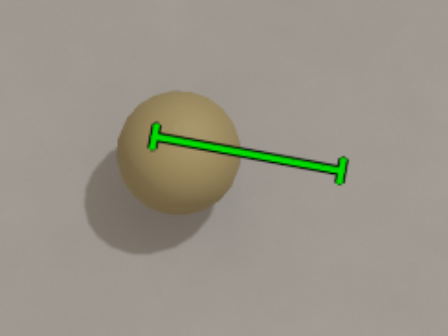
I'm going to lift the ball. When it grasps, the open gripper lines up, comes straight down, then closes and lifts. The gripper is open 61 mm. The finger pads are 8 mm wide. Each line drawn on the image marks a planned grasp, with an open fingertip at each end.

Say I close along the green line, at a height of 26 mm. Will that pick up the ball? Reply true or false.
false
